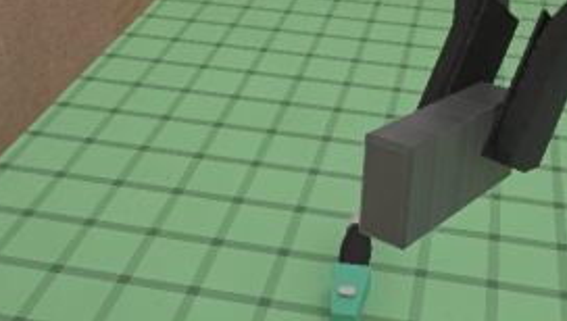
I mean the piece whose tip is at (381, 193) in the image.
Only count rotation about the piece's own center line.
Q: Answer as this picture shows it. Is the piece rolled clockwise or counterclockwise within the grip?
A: counterclockwise
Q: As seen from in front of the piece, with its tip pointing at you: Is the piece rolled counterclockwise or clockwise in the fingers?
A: counterclockwise
